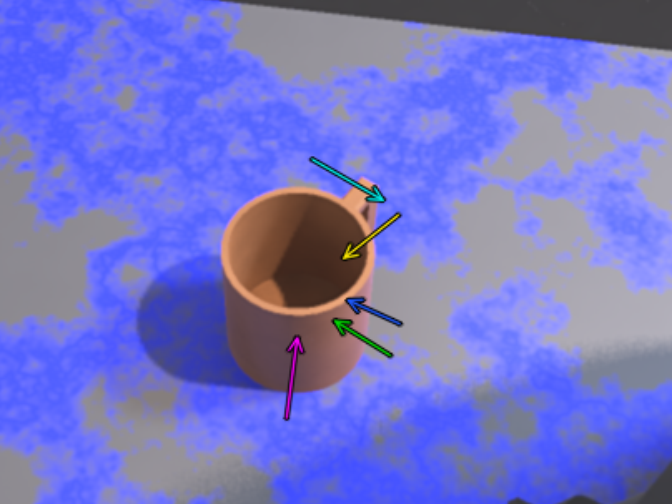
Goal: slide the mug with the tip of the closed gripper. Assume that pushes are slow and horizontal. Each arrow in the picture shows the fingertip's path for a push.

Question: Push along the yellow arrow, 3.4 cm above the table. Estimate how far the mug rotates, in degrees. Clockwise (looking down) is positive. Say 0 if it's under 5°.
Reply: 0
